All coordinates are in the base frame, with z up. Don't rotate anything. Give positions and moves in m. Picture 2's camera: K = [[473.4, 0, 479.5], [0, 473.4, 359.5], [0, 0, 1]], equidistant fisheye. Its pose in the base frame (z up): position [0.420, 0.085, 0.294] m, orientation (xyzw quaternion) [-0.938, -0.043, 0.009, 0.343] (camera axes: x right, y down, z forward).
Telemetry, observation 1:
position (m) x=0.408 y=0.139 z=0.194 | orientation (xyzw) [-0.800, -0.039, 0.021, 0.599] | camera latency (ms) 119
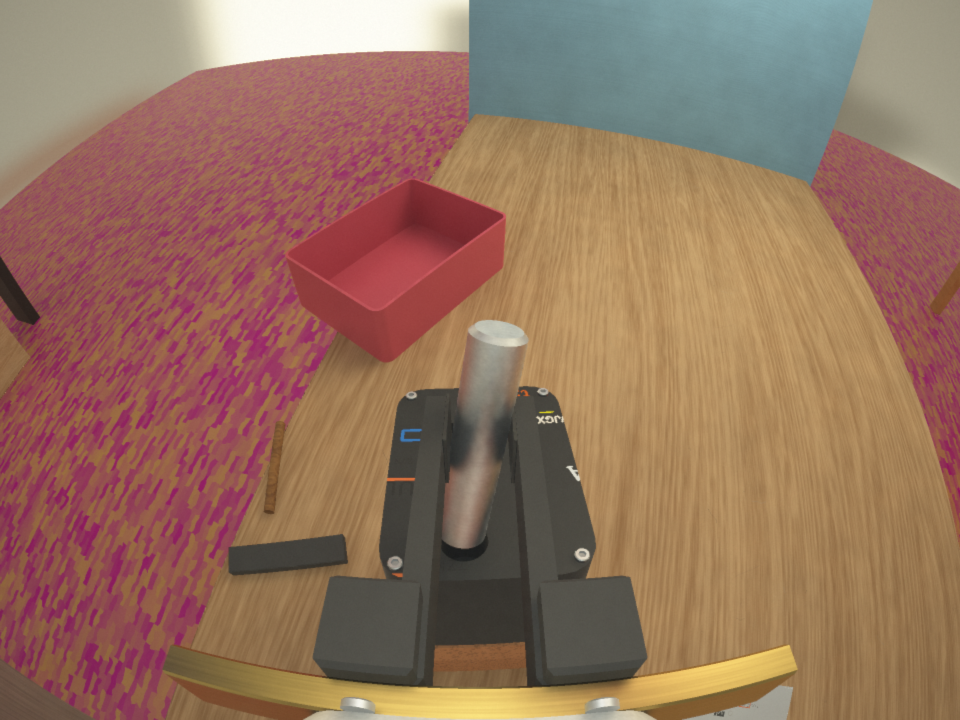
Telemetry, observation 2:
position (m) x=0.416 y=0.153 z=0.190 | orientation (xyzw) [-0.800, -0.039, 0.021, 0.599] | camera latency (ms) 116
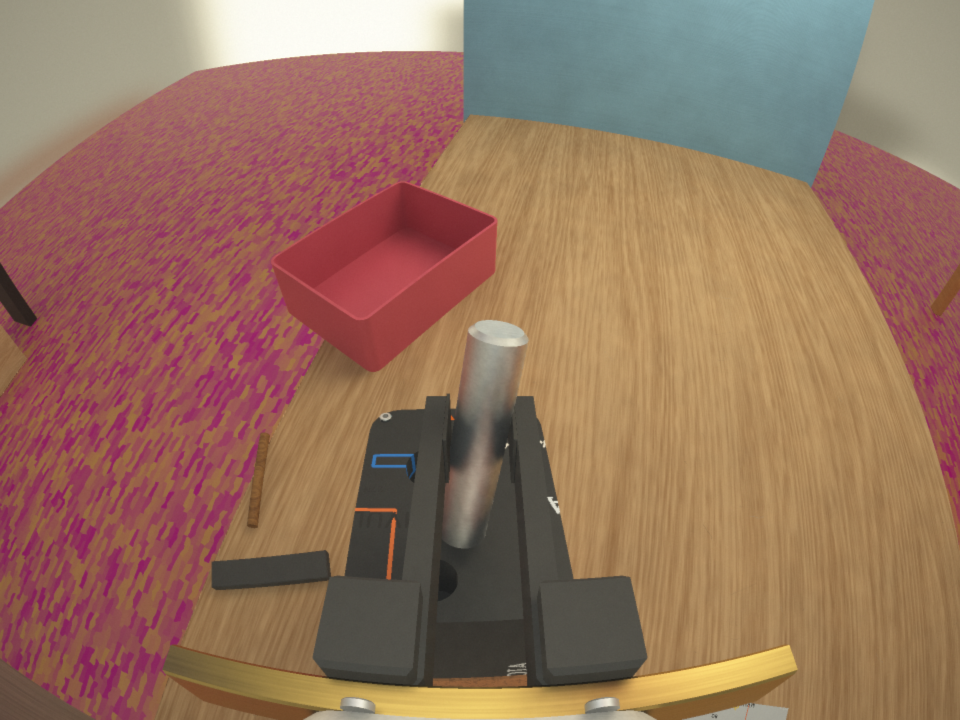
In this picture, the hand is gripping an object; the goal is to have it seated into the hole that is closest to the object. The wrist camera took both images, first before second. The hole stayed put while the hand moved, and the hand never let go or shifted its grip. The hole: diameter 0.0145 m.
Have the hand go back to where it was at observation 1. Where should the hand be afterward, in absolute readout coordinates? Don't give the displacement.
x=0.408 y=0.139 z=0.194
